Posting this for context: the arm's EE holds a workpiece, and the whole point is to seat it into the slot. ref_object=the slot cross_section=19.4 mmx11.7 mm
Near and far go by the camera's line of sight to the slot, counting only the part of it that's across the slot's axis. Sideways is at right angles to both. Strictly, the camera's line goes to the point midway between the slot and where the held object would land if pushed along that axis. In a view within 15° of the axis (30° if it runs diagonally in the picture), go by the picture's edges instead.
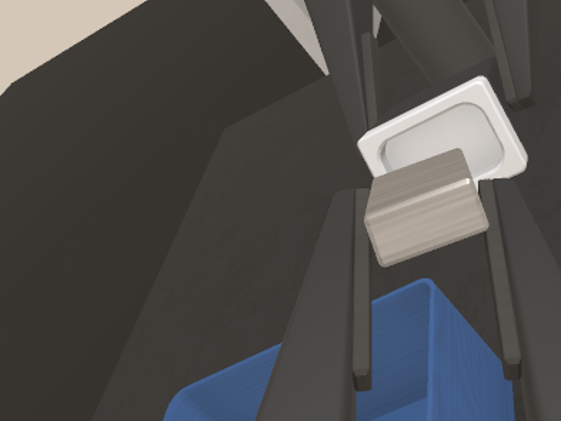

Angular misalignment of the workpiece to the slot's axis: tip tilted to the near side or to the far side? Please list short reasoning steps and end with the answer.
Tip at [423, 183]
20 mm back along its center line: [425, 214]
If it were straight, that would be at [396, 230]
The difference has a component of 27.6 px to the near side
At about 7.3 px/mm, that's 27.6 / 7.3 = 3.8 mm
Its rear end leans asin(3.8 / 20) = 11° that way, so its tip points to the far side
Final answer: Far side
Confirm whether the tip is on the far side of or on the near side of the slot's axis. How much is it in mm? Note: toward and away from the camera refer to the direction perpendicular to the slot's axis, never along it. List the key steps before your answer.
Tip at [423, 183], slot at [439, 155]
Gap along the axis ≈ 10.1 mm
Pushed straight in, it lands at [434, 164]
Its miss has a component of 10.5 px to the far side
Scale that way ≈ 5.82 px/mm
Offset = 10.5 / 5.82 = 1.8 mm
Final answer: Far side, 1.8 mm
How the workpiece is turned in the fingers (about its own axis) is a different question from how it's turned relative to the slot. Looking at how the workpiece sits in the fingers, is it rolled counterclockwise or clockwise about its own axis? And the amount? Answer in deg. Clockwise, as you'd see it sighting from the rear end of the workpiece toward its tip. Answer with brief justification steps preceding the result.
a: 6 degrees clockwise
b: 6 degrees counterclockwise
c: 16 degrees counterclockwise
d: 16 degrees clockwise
Across its tip, its midline runs from [382, 198] to [464, 168]
Square in the fingers, that would run from [380, 186] to [467, 180]
So it's rolled about 16° counterclockwise
Final answer: c
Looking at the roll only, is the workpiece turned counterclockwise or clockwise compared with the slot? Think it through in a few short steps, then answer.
Across its tip, its midline runs from [382, 198] to [464, 168]
Matched to the slot, that would run from [385, 203] to [462, 162]
So it's rolled about 8° clockwise
Final answer: Clockwise
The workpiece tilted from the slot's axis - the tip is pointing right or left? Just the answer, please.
Left
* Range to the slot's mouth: 14.2 cm
